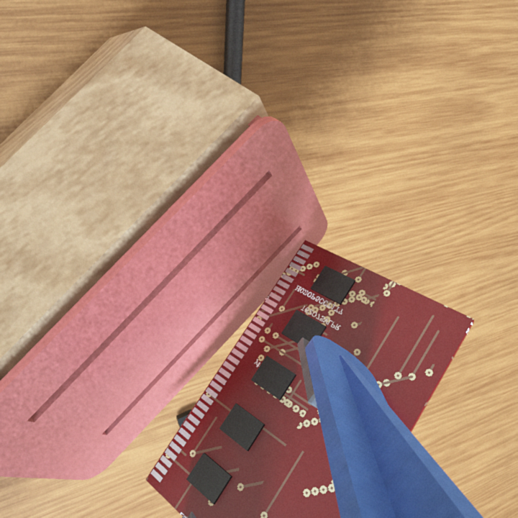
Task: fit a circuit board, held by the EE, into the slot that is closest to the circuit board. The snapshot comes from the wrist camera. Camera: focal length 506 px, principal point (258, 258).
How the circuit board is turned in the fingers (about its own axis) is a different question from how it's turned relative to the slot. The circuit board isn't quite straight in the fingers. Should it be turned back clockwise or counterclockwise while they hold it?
It should be turned back counterclockwise, 18.7 degrees.
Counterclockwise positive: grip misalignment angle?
-18.7°
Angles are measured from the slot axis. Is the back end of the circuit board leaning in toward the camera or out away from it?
toward
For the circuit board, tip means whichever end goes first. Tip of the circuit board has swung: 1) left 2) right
1
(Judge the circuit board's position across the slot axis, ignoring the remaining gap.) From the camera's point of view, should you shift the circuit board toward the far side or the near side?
The near side
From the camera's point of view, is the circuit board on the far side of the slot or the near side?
The far side
